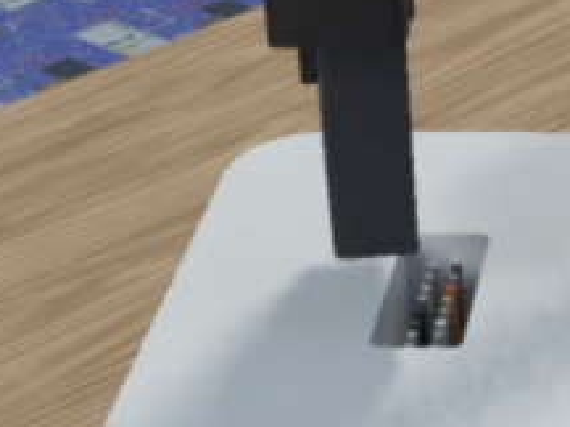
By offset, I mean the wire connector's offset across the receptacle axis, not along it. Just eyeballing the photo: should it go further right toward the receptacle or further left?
It should go further right.
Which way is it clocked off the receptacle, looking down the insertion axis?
Counterclockwise
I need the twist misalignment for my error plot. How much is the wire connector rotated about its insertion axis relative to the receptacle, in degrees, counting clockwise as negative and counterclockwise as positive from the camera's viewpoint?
12°
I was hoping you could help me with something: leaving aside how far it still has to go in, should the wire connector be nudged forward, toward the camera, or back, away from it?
forward
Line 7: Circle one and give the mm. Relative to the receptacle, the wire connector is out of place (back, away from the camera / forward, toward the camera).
Back, away from the camera, 0.8 mm
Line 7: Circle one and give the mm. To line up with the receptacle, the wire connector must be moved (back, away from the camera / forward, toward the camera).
Forward, toward the camera, 0.8 mm
